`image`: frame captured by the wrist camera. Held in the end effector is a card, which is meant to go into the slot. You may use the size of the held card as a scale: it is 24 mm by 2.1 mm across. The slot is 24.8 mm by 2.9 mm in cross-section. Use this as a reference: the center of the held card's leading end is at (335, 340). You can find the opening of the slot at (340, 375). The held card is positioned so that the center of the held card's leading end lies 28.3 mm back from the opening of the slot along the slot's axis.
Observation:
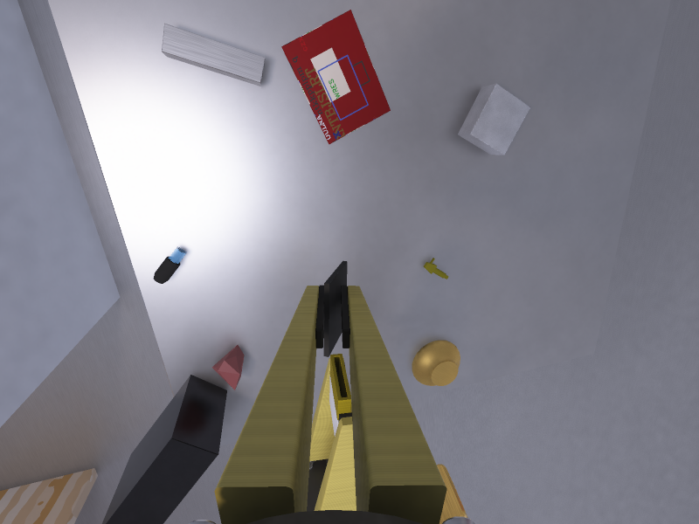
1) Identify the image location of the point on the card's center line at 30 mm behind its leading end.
(336, 275)
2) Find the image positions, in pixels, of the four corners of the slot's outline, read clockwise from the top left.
(333, 356), (339, 356), (347, 396), (341, 397)
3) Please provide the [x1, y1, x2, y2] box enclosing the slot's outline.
[333, 356, 347, 397]
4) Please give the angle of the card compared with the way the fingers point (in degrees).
93 deg
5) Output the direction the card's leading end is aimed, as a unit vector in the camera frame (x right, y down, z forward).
[-0.02, 0.94, 0.35]
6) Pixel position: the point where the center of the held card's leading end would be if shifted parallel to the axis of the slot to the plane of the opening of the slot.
(334, 385)
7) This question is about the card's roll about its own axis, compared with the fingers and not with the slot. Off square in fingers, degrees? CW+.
+18°
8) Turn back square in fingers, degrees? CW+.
-18°
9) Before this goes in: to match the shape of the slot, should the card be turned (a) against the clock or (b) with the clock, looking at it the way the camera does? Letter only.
a
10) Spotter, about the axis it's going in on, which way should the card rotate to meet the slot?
Counterclockwise
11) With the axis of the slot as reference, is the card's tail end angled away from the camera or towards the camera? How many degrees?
away, 8 deg
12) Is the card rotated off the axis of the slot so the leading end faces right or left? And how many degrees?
right, 1 deg
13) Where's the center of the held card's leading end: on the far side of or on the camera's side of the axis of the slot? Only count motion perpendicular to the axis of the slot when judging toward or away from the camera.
camera's side
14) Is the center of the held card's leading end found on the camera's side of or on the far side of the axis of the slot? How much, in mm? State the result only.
camera's side, 6.4 mm
